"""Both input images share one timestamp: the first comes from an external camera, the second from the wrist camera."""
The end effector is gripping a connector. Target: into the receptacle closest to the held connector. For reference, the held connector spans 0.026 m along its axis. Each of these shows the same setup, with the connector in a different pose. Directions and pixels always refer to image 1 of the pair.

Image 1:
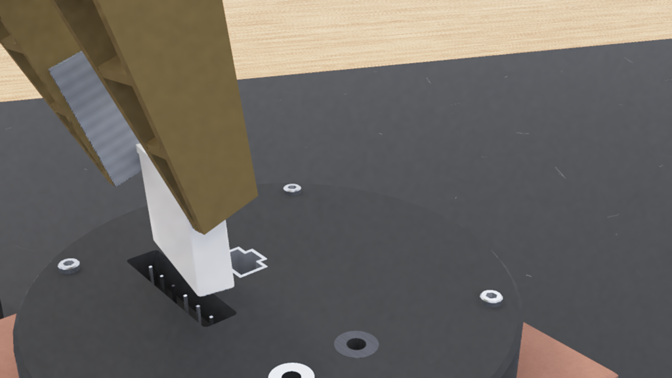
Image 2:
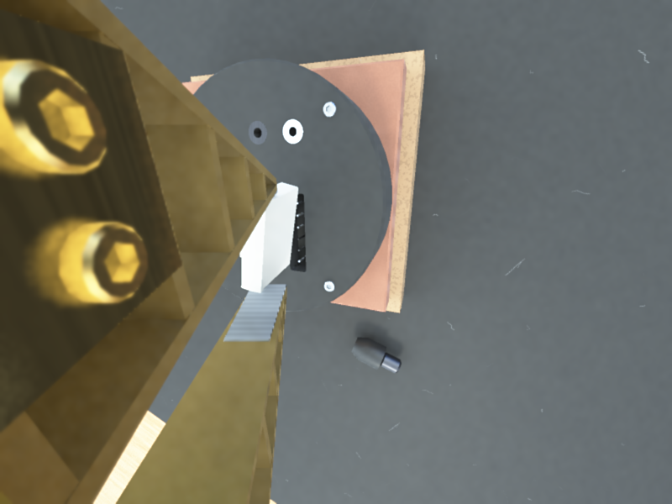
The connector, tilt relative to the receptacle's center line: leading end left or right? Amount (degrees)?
3 deg right
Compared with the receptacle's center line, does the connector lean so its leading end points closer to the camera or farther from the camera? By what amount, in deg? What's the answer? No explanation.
6 deg closer
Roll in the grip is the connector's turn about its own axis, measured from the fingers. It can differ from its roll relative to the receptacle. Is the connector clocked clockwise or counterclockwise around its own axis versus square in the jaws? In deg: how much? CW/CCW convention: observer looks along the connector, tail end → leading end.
11 deg clockwise

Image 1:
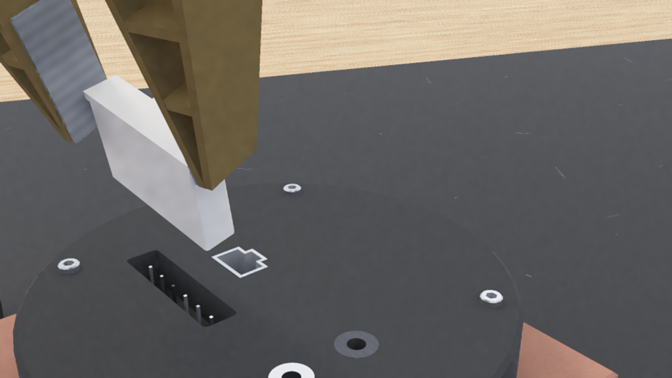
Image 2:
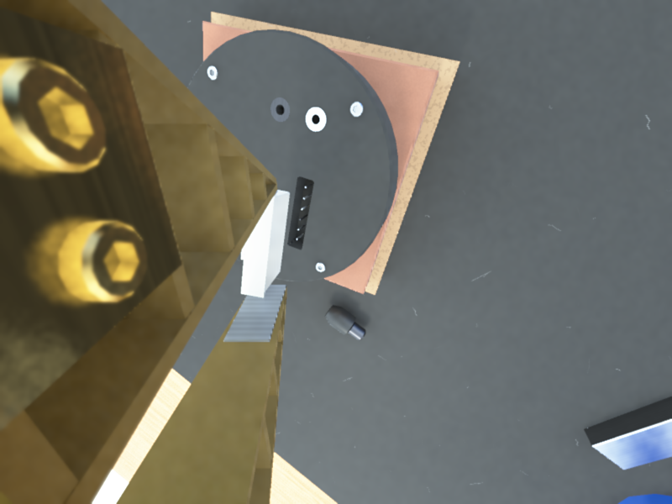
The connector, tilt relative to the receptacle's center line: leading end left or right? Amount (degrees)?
6 deg right
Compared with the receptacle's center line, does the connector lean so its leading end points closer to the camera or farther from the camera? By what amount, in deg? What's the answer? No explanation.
16 deg farther
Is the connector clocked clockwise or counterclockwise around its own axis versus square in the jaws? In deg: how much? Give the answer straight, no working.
10 deg clockwise
